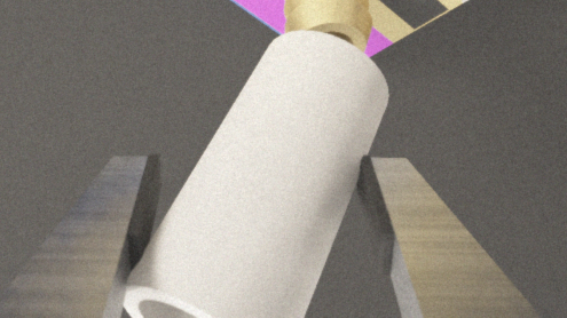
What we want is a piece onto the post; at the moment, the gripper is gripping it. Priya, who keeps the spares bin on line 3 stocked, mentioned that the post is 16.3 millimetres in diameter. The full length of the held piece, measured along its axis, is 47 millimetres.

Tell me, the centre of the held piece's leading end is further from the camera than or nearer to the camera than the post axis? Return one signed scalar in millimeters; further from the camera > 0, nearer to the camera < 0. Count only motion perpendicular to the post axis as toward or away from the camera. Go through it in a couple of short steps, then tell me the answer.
Leading end at (325, 78), post at (330, 47)
Gap along the axis ≈ 7.5 mm
Pushed straight on, it lands at (321, 45)
Its miss has a component of 2.0 px nearer to the camera
Scale that way ≈ 3.68 px/mm
Offset = 2.0 / 3.68 = 0.5 mm
So: -0.5
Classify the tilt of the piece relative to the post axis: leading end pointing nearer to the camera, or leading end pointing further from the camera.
Further
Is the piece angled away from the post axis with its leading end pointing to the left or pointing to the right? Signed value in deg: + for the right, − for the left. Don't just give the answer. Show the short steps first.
Leading end at (325, 78)
30 mm back along its center line: (251, 226)
If it were straight, that would be at (342, 247)
The difference has a component of 88.4 px to the left
At about 7.16 px/mm, that's 88.4 / 7.16 = 12.3 mm
Its back end leans asin(12.3 / 30) = 24° that way, so its leading end points to the right
So: 24
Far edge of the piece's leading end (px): (328, 119)
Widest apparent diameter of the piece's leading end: 131 px
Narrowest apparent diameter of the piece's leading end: 81 px
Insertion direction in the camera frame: [0.02, -0.70, 0.71]
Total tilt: 25 degrees
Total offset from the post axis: 1.6 mm
